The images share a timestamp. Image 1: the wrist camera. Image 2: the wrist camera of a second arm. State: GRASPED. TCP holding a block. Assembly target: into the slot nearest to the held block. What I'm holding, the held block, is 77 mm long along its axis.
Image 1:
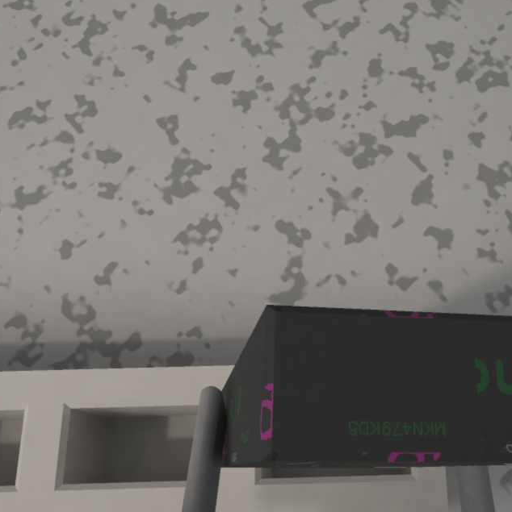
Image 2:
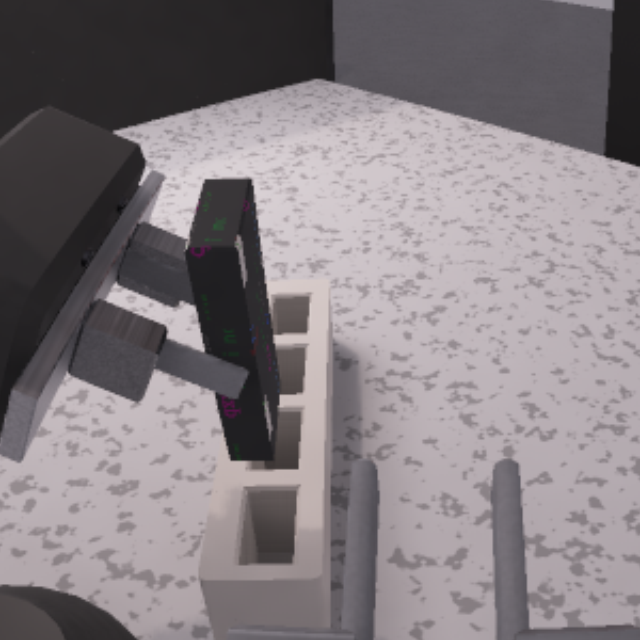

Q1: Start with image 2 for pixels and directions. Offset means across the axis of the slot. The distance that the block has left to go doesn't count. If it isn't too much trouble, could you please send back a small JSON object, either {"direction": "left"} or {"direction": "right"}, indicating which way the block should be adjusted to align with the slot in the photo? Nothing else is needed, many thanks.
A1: {"direction": "left"}

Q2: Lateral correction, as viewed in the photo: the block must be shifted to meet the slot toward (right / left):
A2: Left

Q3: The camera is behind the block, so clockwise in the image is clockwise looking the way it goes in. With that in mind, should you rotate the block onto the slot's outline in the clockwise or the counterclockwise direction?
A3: Rotate it in the counterclockwise direction.

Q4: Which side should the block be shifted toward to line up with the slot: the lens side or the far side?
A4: the lens side

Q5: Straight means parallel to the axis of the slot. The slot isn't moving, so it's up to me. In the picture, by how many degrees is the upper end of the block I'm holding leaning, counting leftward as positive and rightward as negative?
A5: 2°

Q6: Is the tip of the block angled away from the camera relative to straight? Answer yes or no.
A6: yes
